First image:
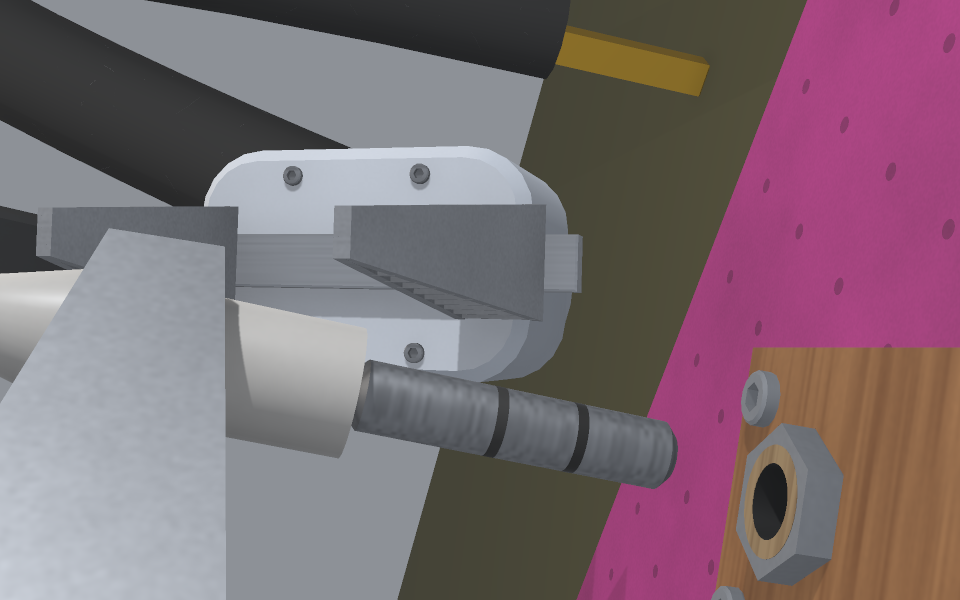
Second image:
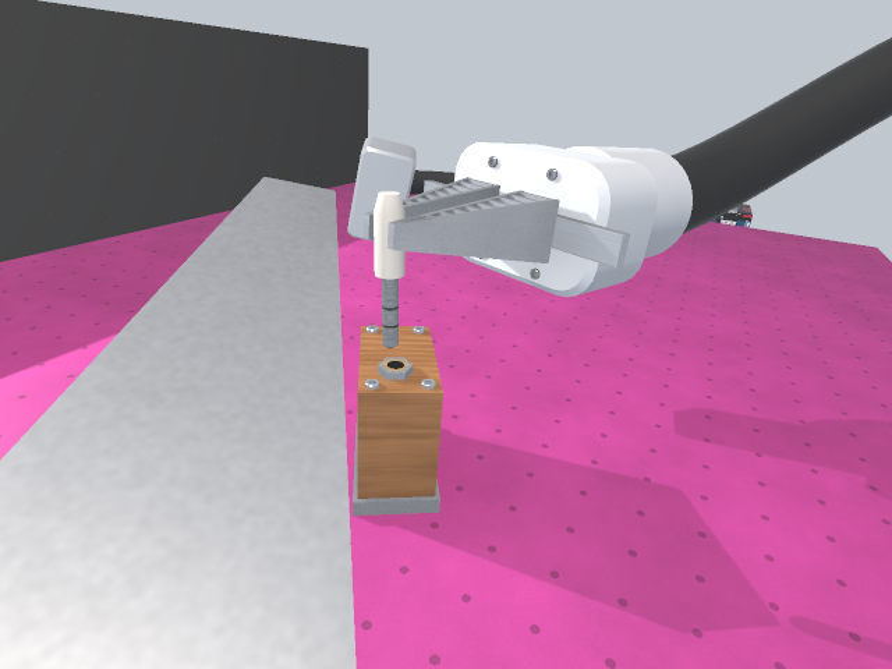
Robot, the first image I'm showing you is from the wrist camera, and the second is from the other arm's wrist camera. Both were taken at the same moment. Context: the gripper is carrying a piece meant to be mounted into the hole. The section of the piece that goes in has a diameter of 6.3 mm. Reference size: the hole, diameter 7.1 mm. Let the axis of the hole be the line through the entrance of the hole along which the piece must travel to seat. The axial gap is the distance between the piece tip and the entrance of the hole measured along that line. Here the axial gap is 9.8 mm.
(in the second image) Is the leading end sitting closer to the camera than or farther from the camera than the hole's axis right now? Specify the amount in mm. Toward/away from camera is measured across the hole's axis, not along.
Closer, 2.0 mm
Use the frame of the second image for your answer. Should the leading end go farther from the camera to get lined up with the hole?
Yes
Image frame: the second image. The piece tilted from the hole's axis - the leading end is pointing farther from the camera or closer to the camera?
Closer
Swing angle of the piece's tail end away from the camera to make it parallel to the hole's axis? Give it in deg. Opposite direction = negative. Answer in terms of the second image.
-2
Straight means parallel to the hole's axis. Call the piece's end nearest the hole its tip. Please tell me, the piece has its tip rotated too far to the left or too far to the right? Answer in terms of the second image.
Too far to the right.
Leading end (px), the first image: (667, 456)
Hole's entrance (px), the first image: (769, 501)
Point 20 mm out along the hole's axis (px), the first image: (563, 467)
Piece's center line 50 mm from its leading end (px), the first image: (117, 345)
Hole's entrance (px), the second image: (395, 364)
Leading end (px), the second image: (390, 345)
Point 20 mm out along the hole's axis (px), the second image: (397, 321)
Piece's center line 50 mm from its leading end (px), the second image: (389, 222)
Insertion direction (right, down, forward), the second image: [-0.07, 0.90, 0.42]
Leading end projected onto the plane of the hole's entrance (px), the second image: (389, 367)
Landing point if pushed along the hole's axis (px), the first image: (765, 473)
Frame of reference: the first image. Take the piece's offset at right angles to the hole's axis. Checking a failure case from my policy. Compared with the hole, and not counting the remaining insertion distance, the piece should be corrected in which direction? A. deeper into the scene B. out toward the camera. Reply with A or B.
B
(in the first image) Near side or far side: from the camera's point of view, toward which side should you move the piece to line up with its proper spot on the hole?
Near side
